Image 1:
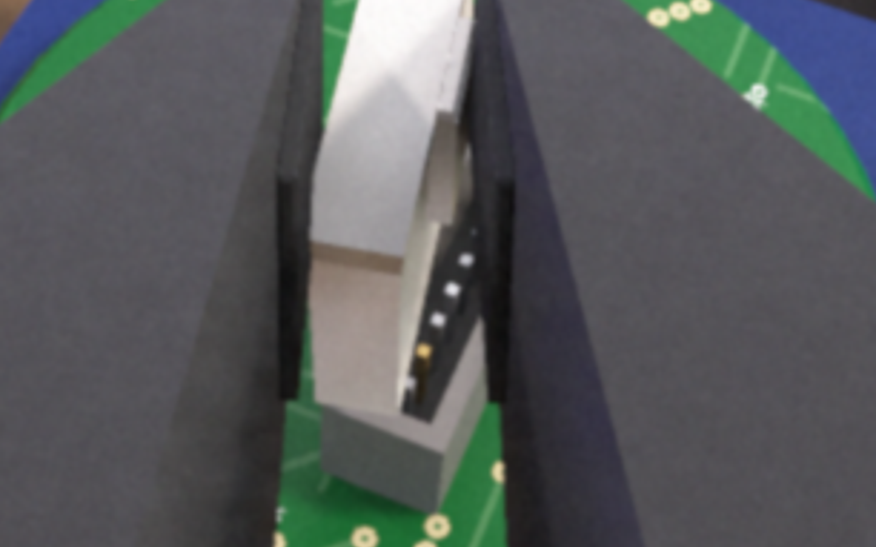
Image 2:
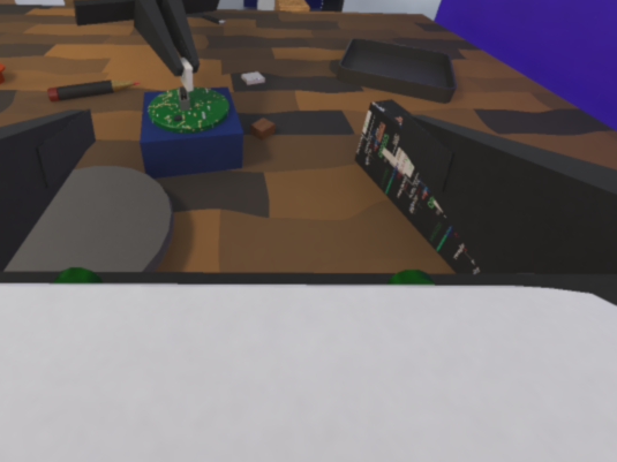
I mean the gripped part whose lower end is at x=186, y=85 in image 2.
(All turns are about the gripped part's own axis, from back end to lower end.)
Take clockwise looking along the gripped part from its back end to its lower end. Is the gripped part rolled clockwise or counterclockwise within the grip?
clockwise
